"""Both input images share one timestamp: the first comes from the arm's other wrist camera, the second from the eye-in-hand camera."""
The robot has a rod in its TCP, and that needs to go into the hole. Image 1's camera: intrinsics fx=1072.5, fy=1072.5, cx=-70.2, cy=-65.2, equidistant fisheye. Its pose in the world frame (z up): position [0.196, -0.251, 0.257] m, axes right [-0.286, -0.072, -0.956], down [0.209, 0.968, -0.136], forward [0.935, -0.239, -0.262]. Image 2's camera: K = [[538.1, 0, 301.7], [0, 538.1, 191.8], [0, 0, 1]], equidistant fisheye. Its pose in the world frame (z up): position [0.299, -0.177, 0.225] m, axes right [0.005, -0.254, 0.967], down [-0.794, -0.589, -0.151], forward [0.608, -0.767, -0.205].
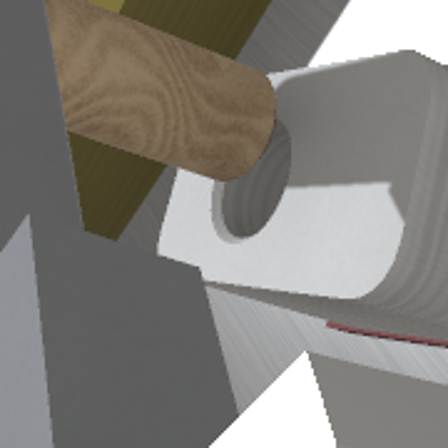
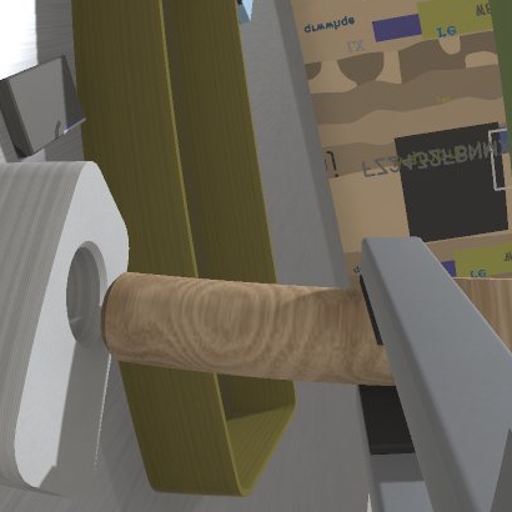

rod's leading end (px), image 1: (246, 128)
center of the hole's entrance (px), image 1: (249, 179)
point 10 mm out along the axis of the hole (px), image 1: (199, 161)
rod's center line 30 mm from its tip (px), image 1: (93, 72)
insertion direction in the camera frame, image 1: [0.91, 0.37, 0.19]
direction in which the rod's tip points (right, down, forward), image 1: [0.89, 0.36, 0.28]
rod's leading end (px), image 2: (115, 315)
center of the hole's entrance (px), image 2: (88, 294)
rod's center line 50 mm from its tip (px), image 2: (353, 336)
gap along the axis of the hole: 3.7 mm
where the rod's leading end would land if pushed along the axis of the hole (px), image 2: (99, 314)
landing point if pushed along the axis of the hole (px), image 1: (263, 135)
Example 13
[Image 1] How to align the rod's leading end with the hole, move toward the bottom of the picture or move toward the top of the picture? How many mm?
down, 7.6 mm
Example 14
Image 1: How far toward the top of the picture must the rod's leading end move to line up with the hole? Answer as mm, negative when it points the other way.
-7.6
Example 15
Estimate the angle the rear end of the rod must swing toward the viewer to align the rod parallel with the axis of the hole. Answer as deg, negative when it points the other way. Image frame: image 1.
-5.1
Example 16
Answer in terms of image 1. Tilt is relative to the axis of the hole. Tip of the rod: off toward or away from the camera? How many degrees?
Away, 5.1°
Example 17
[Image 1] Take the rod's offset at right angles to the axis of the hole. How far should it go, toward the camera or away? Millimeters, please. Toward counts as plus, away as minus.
+0.7 mm
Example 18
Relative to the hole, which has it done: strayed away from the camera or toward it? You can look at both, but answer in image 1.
away
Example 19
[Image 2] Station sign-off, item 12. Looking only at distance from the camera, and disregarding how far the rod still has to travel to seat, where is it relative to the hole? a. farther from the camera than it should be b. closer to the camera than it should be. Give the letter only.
a
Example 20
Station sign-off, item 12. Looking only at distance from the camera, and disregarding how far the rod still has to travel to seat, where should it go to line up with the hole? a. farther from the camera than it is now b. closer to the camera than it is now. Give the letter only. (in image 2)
b
